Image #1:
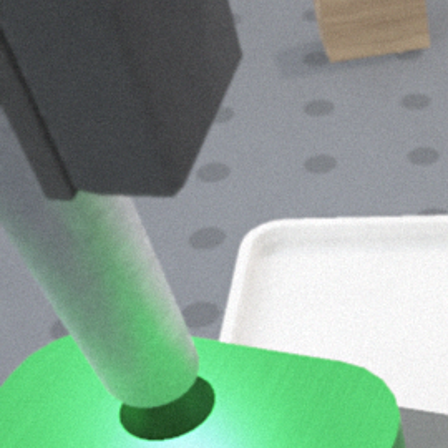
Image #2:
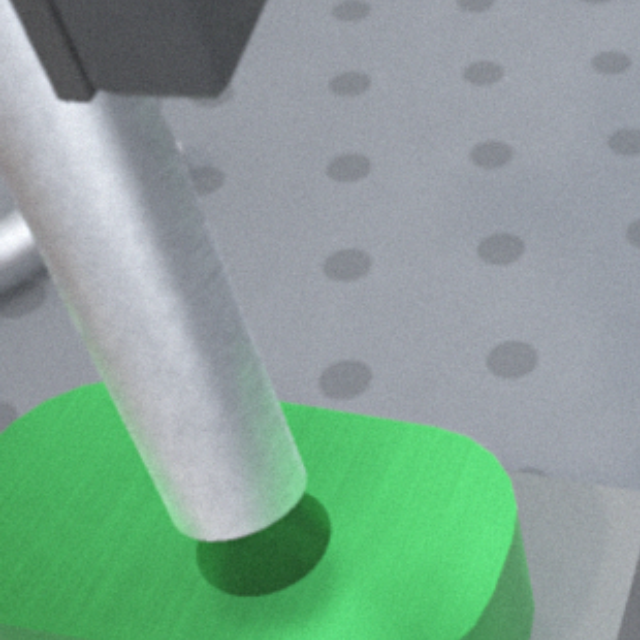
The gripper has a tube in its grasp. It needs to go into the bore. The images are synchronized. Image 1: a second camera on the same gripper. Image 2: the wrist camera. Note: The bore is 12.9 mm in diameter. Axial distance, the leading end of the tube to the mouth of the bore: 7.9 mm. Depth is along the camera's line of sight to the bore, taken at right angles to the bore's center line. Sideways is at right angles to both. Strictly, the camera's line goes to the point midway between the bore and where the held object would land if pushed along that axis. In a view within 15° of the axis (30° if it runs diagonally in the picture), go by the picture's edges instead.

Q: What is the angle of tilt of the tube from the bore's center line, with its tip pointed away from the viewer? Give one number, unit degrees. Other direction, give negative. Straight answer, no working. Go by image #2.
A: -15
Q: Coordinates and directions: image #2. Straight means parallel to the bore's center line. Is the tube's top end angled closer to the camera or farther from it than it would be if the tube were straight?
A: It's angled farther from the camera.
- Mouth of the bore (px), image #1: (167, 405)
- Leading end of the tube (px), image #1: (150, 366)
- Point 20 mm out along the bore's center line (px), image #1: (117, 298)
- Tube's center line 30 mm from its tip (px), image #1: (73, 222)
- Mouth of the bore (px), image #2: (264, 539)
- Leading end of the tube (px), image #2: (240, 494)
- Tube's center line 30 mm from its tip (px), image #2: (114, 210)
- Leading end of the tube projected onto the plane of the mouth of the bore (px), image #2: (263, 539)
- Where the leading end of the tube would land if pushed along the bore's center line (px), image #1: (168, 405)
